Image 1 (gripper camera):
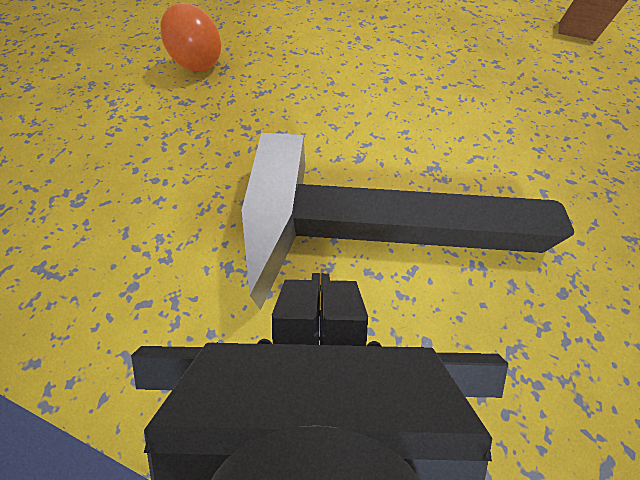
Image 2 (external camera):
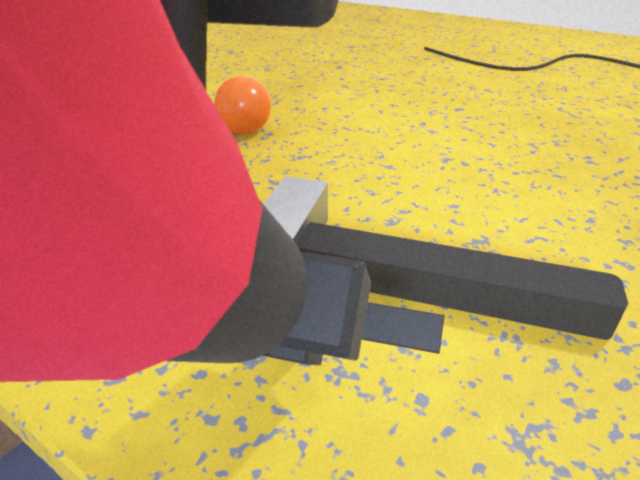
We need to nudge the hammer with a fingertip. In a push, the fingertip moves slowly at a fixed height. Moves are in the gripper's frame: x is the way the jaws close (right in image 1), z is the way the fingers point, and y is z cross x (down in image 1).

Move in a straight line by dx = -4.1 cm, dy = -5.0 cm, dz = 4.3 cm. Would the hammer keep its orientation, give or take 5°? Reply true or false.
false

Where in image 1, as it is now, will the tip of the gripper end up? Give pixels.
(260, 195)

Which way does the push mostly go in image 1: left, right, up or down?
up
